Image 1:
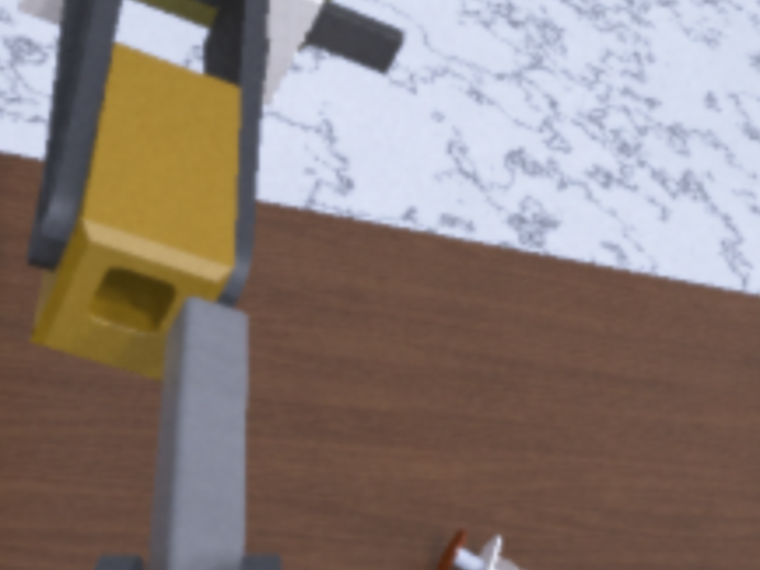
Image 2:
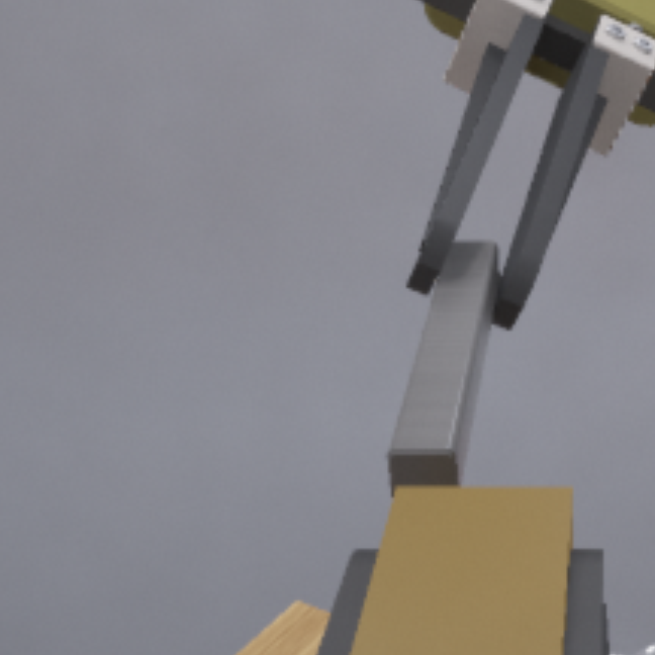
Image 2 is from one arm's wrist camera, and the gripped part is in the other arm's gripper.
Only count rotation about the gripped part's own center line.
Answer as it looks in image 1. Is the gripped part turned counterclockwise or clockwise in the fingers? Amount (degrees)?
25.5° clockwise
